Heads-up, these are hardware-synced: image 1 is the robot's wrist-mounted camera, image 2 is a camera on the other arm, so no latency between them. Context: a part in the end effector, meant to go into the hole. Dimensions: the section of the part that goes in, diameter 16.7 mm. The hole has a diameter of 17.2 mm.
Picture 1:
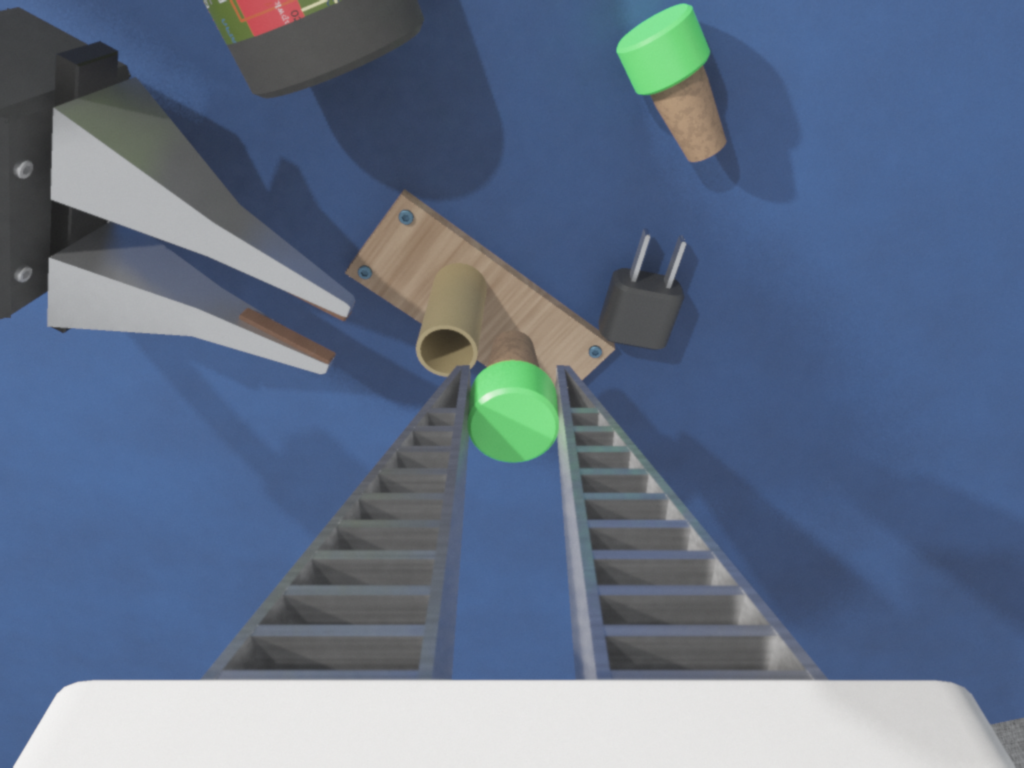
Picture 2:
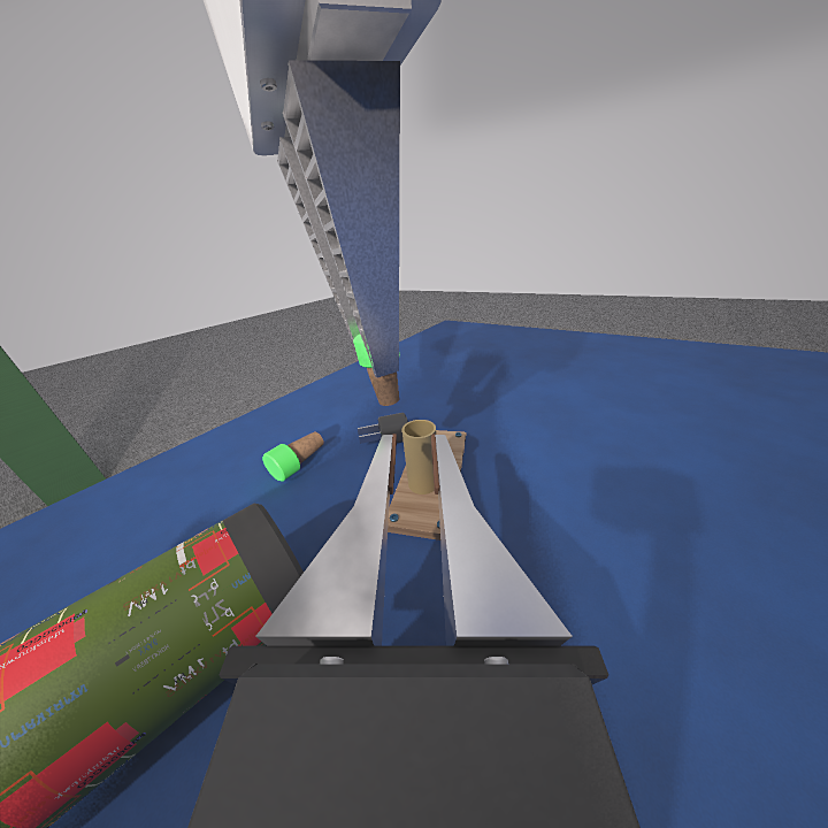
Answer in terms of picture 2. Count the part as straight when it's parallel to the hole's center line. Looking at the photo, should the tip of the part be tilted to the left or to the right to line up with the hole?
To the left.
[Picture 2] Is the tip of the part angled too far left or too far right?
Too far right
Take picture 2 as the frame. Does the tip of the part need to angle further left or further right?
Further left
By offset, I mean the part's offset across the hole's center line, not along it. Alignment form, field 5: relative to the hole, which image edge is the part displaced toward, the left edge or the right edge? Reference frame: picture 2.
Left edge
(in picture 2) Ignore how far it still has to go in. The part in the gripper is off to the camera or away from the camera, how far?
Away from the camera, 17 mm.
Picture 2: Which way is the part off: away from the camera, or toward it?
away
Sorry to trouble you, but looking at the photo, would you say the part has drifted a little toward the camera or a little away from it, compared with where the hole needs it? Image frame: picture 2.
away
